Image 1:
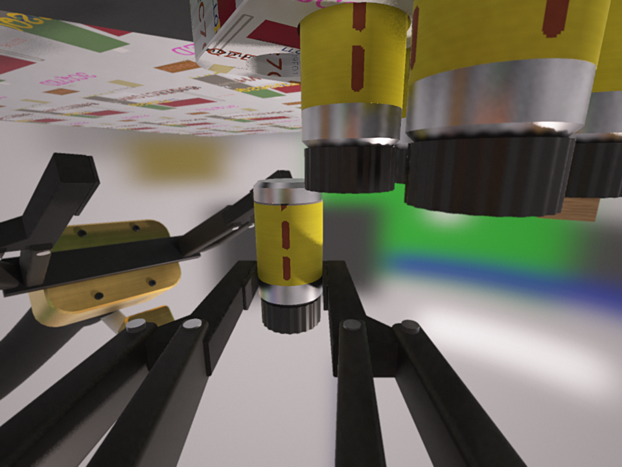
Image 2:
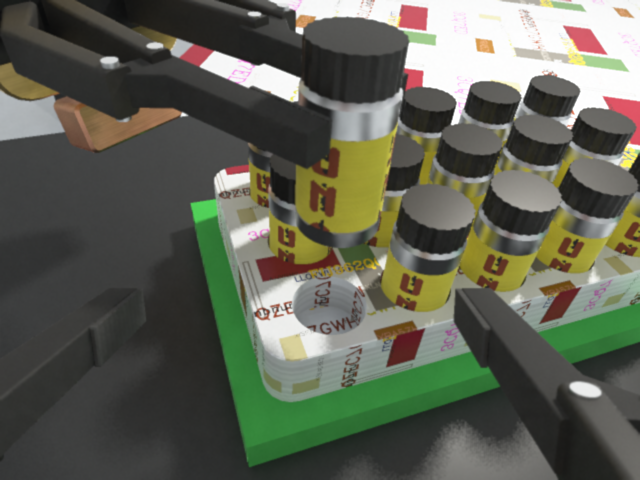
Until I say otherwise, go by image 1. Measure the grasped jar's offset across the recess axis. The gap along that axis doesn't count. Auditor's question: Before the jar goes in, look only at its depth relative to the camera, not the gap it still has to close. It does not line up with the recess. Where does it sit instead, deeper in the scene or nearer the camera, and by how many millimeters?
Nearer the camera, 0.7 mm
